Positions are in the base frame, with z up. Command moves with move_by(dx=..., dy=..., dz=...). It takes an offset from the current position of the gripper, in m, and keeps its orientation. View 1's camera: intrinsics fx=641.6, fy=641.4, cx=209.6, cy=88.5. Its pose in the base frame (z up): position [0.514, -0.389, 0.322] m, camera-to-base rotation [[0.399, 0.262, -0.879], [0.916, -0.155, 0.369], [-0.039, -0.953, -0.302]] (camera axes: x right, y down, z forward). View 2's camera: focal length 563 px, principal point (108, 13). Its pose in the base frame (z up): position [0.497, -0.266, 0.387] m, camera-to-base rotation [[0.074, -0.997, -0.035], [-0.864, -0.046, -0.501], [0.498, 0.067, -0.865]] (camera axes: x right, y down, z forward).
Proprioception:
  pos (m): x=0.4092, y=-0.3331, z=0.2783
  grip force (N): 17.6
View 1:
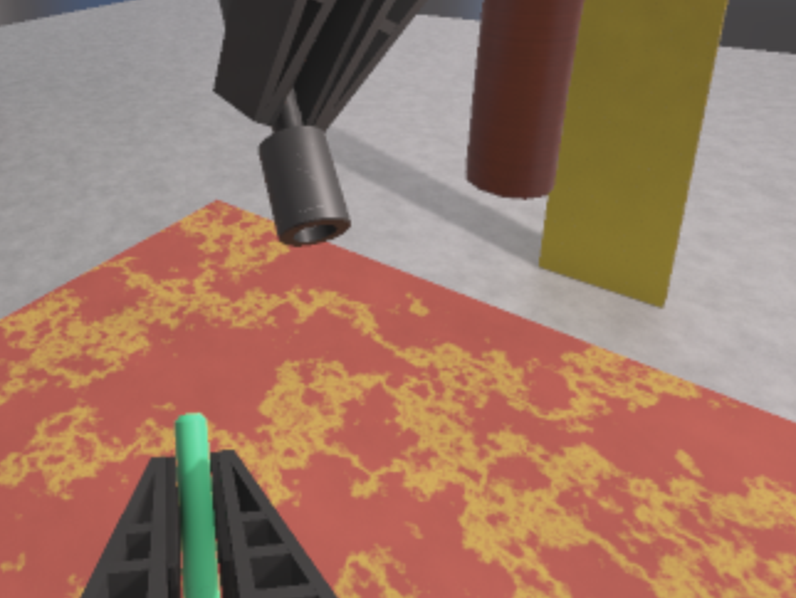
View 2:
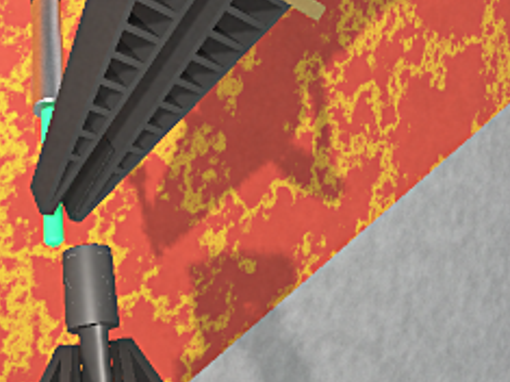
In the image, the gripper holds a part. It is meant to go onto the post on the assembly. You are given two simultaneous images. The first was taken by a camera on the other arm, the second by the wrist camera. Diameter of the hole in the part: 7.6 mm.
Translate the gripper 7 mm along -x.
move_by(dx=-0.0070, dy=0.0000, dz=0.0000)
